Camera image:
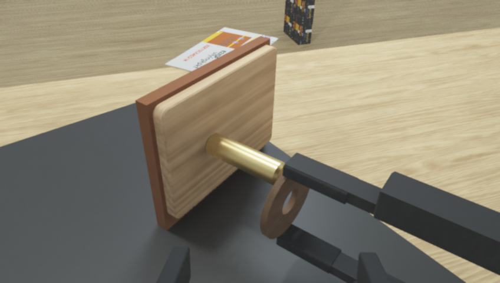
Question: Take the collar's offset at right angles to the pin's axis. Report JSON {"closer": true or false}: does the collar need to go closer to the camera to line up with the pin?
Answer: {"closer": false}

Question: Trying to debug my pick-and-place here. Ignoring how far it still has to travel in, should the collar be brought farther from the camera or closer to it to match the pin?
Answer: Farther

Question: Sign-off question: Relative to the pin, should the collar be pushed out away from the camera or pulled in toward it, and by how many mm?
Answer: Out away from the camera, 9.4 mm

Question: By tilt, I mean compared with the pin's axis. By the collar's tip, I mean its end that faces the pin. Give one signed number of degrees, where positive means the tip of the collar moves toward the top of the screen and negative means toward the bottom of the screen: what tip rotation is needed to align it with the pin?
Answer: -2

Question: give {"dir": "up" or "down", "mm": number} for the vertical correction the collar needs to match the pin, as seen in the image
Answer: {"dir": "up", "mm": 12.2}

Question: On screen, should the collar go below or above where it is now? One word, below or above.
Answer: above

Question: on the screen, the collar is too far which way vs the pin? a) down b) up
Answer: a
